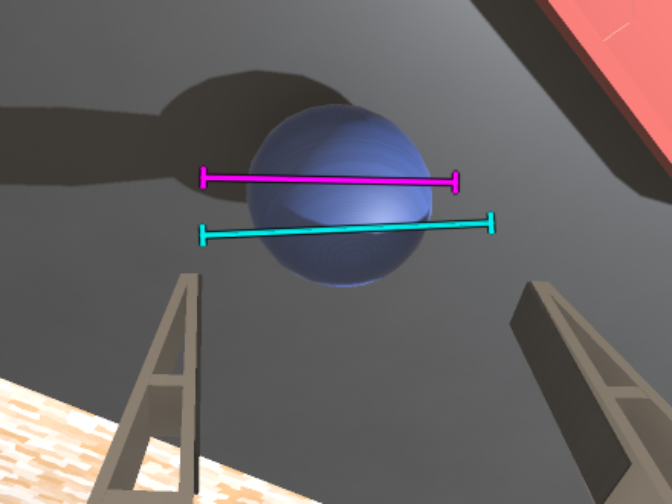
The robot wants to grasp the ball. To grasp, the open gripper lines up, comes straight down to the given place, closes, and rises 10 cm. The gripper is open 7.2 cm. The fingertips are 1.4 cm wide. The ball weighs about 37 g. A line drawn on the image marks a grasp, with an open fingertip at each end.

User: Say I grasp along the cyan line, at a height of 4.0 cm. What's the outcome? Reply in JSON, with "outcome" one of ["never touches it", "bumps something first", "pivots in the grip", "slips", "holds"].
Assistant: {"outcome": "holds"}
